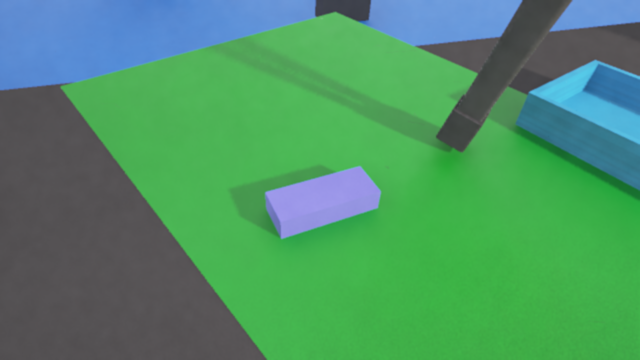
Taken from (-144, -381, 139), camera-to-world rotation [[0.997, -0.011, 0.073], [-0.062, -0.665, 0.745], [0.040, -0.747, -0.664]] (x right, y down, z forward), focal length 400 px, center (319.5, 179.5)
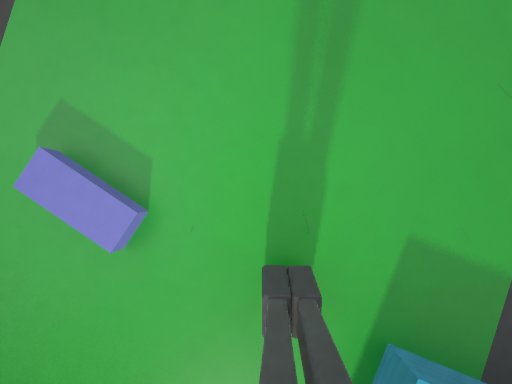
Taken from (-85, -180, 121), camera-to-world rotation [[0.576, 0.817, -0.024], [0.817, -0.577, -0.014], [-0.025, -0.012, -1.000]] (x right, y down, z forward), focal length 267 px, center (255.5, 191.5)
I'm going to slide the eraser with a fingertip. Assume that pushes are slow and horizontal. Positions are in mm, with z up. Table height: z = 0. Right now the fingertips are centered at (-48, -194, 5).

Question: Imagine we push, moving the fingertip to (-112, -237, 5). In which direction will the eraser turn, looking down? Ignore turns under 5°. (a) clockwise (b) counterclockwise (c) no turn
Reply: c
